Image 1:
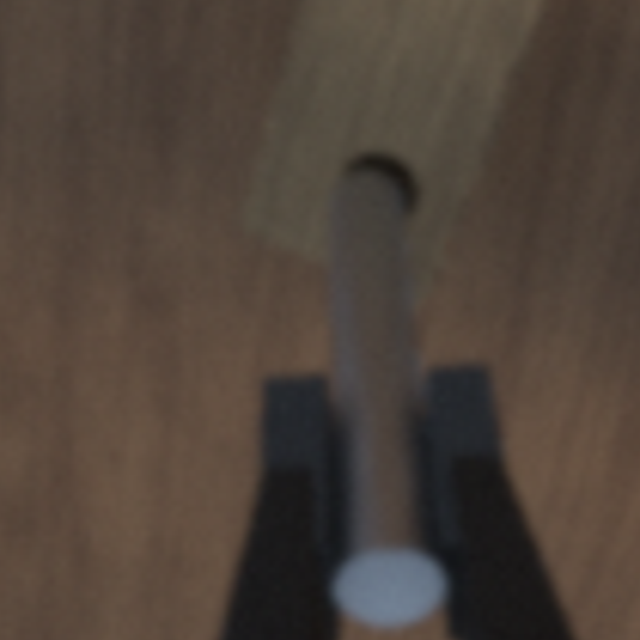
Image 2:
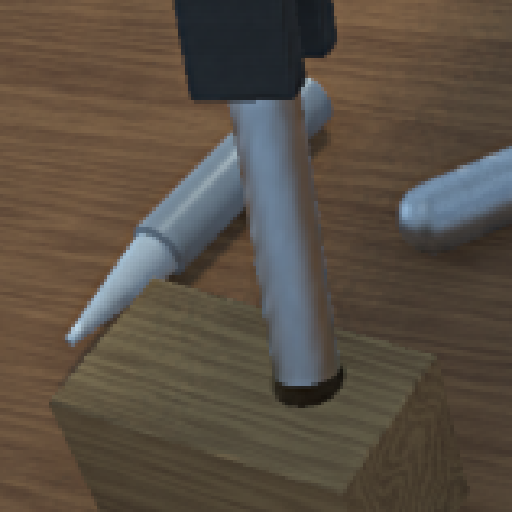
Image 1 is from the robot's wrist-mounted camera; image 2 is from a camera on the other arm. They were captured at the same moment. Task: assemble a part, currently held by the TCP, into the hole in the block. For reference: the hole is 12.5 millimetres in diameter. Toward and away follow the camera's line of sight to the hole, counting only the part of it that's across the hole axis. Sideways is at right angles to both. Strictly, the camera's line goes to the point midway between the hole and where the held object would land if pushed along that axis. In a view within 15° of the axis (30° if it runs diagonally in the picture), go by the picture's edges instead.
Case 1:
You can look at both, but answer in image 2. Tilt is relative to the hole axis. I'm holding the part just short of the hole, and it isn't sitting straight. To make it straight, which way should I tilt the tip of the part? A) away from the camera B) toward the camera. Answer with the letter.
A
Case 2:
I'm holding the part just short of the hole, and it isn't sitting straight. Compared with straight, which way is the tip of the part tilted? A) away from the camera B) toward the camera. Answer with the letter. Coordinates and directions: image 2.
B
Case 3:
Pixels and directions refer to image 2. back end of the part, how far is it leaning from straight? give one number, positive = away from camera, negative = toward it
+17.1°
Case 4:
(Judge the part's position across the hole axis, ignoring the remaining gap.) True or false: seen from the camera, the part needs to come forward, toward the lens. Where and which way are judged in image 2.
False
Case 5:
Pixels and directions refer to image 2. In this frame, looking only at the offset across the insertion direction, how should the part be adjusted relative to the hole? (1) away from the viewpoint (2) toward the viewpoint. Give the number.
1
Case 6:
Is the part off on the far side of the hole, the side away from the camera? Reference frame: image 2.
No
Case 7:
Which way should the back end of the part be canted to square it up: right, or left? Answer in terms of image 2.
It should be canted left.
